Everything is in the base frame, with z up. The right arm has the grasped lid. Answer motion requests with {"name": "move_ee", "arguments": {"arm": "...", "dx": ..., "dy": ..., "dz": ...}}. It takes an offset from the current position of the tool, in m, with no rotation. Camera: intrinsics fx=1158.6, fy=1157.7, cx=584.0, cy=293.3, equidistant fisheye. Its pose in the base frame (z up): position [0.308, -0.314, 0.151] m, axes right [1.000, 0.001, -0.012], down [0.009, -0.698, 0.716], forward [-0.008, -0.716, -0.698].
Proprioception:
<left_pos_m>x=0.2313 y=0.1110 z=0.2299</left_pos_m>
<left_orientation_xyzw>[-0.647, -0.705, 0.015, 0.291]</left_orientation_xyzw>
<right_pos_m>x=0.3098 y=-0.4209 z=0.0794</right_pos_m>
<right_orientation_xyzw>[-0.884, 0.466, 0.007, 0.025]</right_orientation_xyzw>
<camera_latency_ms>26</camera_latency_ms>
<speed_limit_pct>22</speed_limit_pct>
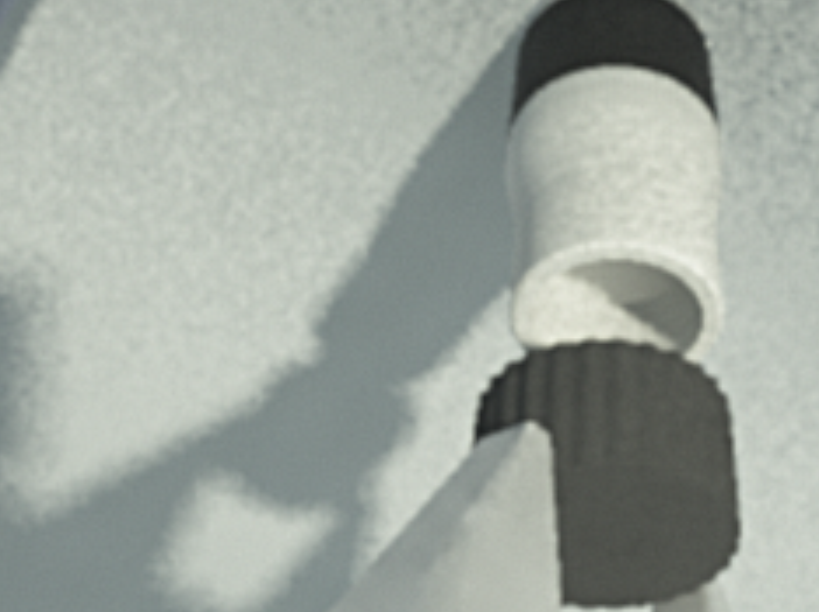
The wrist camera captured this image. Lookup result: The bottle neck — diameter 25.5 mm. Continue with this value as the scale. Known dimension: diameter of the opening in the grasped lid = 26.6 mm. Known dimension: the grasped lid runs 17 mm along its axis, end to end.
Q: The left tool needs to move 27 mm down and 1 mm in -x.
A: {"name": "move_ee", "arguments": {"arm": "left", "dx": -0.0010, "dy": 0.0000, "dz": -0.0270}}
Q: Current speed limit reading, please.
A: 22%
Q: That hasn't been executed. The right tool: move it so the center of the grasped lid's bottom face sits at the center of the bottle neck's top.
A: {"name": "move_ee", "arguments": {"arm": "right", "dx": 0.0015, "dy": 0.0064, "dz": -0.0102}}
